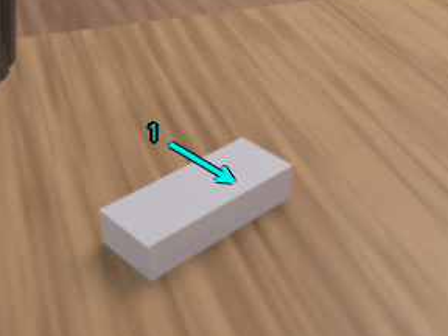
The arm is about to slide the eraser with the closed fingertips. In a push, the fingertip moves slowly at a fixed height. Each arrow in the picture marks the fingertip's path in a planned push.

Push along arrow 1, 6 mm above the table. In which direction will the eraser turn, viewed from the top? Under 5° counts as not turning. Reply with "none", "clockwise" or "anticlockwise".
clockwise
